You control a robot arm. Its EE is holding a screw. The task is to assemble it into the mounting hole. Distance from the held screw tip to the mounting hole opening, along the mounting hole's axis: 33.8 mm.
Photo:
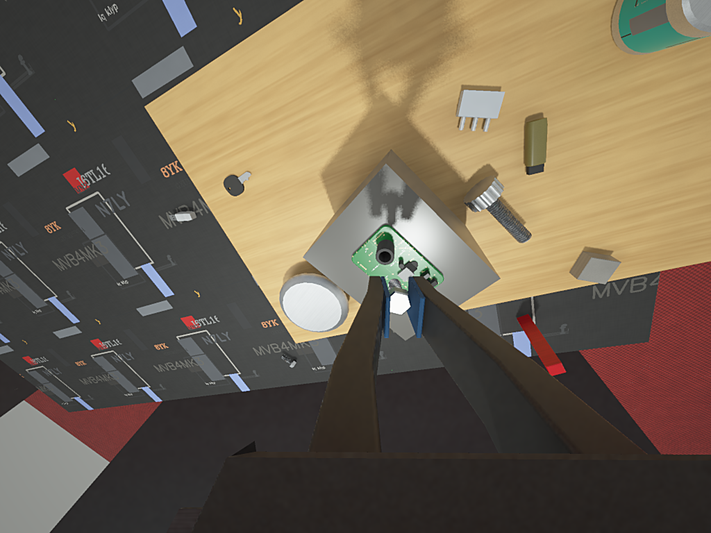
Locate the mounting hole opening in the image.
(384, 256)
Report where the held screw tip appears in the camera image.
(394, 284)
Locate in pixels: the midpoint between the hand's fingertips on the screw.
(395, 293)
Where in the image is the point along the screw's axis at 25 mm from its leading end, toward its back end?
(397, 300)
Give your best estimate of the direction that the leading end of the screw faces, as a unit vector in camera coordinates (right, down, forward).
[0.08, -0.29, 0.96]
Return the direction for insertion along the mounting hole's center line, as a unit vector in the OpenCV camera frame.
[0.15, -0.48, 0.87]
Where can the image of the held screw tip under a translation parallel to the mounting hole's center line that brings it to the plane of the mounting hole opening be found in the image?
(395, 259)
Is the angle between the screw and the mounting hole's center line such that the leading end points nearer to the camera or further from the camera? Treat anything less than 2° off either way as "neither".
further
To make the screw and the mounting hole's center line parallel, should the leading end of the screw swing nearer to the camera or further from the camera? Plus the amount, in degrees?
nearer, 12°
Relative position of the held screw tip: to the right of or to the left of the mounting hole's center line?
right
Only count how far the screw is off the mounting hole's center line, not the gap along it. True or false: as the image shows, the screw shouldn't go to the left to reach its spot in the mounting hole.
False
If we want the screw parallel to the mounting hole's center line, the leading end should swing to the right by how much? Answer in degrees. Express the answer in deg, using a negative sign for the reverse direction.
4
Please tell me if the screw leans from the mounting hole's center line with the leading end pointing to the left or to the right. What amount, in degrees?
left, 4°
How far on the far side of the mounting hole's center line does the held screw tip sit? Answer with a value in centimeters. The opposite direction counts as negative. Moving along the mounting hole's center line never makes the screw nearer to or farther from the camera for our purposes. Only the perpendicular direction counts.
0.17
